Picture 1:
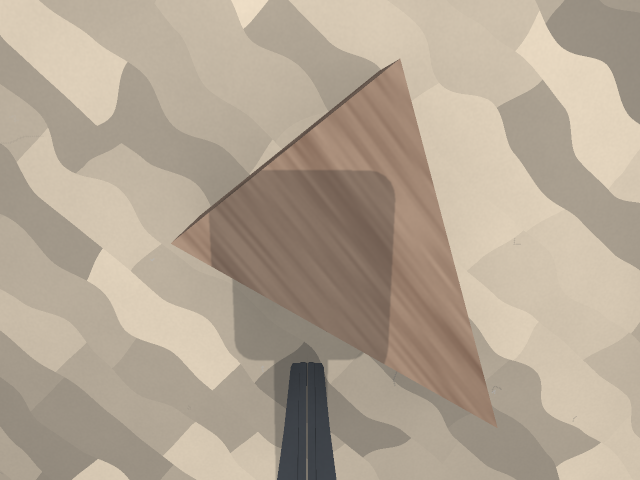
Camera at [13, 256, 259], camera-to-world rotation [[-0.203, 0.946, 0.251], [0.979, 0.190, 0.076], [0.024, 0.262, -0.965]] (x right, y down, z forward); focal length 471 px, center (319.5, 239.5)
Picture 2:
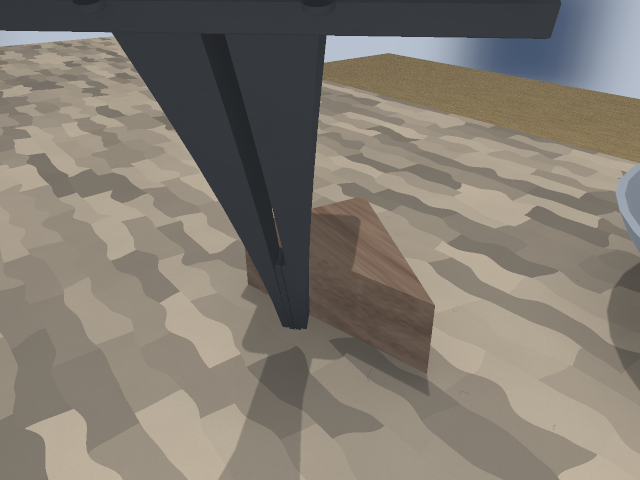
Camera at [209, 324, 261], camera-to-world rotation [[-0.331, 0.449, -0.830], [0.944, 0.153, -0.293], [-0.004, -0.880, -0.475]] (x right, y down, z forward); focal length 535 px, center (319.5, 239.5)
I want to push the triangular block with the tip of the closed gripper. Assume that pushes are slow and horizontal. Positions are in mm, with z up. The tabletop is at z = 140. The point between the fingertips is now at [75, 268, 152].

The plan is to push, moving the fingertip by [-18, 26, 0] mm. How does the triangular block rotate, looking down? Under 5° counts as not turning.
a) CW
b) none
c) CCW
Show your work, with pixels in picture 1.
The push goes from [307, 369] to [423, 324].
In picture 1, it goes mostly right.
The center of mass is at [355, 239].
The push's line passes below the center of mass.
Pushing right, below the center of mass, turns it counterclockwise.
Answer: c

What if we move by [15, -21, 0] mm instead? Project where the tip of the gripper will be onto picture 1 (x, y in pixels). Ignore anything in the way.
[215, 405]

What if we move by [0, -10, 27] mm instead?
[256, 432]
